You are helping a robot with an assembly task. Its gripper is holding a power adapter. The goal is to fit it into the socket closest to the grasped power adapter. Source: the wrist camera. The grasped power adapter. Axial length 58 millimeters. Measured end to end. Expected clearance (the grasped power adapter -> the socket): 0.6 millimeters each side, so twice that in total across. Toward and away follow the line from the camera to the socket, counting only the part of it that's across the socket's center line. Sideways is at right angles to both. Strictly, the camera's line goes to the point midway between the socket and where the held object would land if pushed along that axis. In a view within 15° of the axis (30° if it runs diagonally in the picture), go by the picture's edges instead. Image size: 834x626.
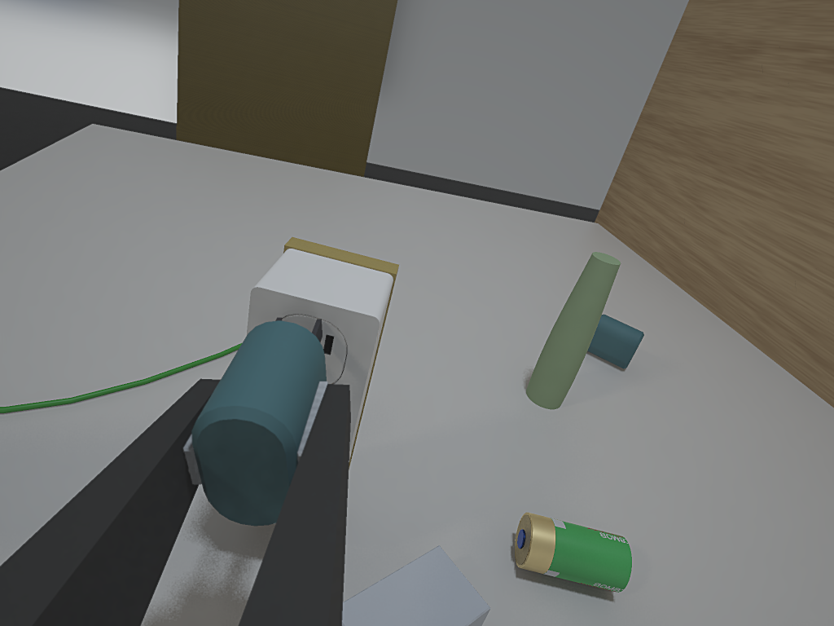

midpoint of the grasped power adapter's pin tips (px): (301, 339)
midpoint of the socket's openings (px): (307, 352)
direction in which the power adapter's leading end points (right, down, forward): [0.02, -0.49, 0.87]
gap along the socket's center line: 0.5 mm
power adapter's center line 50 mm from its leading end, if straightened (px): (242, 444)
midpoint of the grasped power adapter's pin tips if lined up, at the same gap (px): (307, 353)
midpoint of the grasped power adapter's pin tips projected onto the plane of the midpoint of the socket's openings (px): (302, 338)
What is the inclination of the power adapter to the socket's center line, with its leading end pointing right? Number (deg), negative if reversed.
-4
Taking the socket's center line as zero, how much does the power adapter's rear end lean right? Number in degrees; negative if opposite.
4
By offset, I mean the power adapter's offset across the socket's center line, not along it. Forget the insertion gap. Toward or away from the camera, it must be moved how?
Away from the camera
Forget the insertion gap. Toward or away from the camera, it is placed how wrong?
Too much toward the camera
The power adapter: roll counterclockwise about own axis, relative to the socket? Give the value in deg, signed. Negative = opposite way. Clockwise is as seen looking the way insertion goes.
12
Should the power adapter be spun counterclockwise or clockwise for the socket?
Clockwise
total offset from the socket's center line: 5.5 mm
